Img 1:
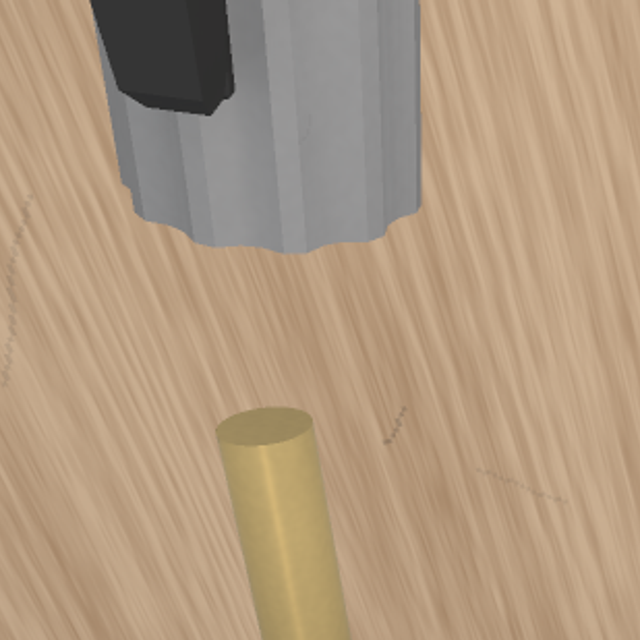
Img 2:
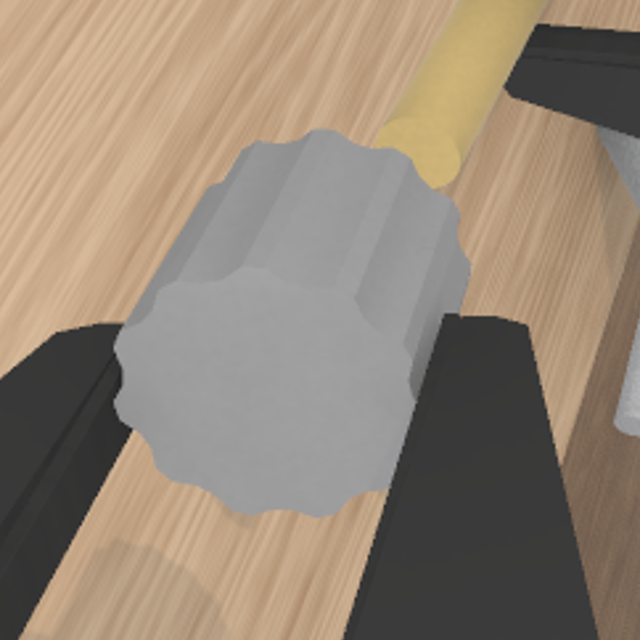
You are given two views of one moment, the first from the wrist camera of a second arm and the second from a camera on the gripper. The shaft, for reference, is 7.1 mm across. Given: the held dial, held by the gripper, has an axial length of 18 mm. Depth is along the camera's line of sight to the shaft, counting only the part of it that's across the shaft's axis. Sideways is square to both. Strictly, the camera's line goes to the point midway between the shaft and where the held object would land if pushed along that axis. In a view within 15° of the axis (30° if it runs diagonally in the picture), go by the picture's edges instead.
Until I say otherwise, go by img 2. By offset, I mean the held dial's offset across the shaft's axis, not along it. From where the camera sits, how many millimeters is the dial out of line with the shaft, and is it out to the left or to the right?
1.8 mm, to the left
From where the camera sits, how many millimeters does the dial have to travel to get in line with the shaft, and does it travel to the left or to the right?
1.8 mm, to the right
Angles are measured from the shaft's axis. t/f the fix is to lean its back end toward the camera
false
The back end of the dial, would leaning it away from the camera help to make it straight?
Yes
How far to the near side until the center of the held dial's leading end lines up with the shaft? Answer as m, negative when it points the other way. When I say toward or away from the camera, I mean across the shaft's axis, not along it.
-0.0040
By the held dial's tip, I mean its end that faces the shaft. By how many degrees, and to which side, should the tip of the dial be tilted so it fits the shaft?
4° to the right
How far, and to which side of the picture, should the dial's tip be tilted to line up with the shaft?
4° to the right
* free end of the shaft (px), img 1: (264, 425)
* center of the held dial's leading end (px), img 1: (277, 185)
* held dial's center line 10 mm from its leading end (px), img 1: (263, 31)
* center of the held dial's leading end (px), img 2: (335, 249)
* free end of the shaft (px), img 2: (418, 153)
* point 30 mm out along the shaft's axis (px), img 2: (274, 409)
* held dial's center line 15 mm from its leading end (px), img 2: (282, 370)
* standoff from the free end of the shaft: 0.0179 m
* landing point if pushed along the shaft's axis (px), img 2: (417, 110)
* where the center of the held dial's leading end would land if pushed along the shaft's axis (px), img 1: (319, 429)
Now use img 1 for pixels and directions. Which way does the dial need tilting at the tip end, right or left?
Right
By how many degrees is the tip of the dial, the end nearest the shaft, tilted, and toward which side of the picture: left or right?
4° to the left
